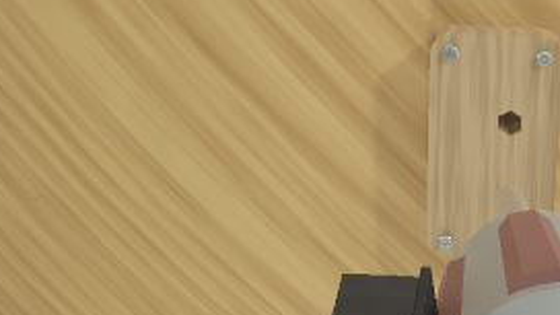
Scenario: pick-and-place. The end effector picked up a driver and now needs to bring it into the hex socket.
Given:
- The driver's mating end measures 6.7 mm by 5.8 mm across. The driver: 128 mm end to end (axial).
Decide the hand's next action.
Tilt the driver's tail end 2 deg left and 18 deg away from the camera, pivoting on its tip. Twist it 5 deg clockwise, as seen from its tail end. Shift the driver 3 mm towards the camera. Then push it straight in.
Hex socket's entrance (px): (509, 123)
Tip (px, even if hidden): (508, 198)
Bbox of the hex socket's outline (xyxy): [497, 112, 521, 135]
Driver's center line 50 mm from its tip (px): (520, 240)
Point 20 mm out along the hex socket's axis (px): (509, 151)
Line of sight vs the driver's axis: 8 deg
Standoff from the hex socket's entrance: 41 mm
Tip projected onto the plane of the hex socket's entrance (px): (509, 134)
